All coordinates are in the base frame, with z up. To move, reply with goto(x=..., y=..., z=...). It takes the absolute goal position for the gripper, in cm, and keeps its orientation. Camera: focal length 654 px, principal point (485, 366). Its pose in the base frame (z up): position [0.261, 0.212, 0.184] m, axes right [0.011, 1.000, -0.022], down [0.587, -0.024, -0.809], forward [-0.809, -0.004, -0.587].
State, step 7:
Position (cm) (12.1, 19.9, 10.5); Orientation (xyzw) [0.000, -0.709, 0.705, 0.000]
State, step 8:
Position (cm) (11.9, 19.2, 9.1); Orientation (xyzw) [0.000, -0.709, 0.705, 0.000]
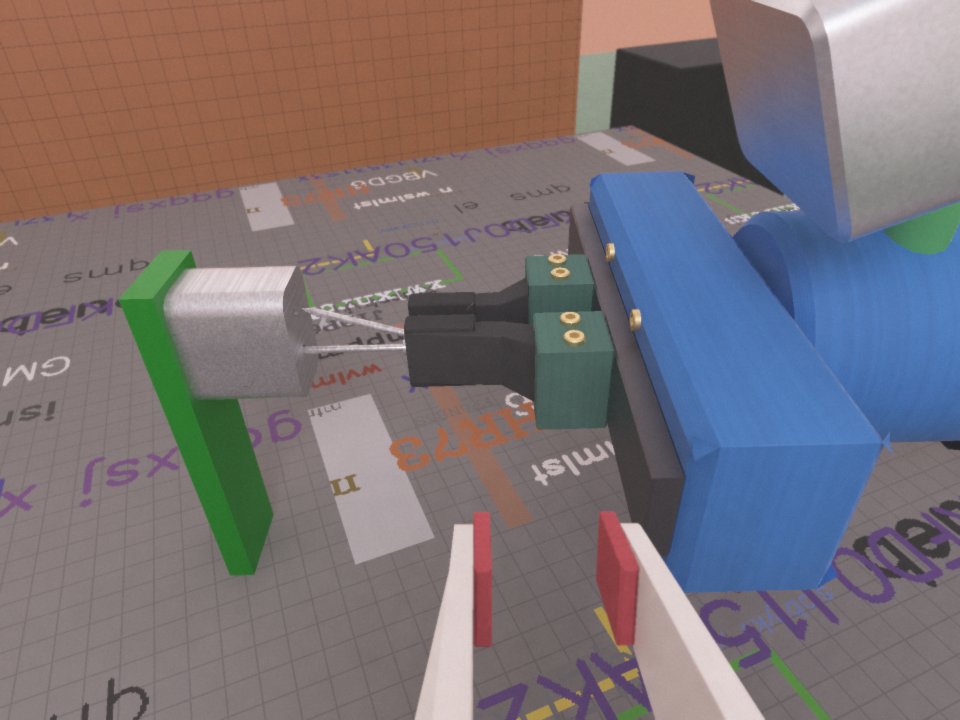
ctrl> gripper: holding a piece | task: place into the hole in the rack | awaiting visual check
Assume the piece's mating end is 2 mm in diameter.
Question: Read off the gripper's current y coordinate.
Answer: 19.2
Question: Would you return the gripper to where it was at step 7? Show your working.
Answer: Now at (11.9, 19.2, 9.1)
Move by (0.2, 0.7, 1.4)
x: 11.9 + 0.2 = 12.1
y: 19.2 + 0.7 = 19.9
z: 9.1 + 1.4 = 10.5
Answer: goto(x=12.1, y=19.9, z=10.5)
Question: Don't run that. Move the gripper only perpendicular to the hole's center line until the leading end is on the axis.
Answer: goto(x=11.9, y=19.2, z=9.0)
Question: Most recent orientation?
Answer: [0.000, -0.709, 0.705, 0.000]
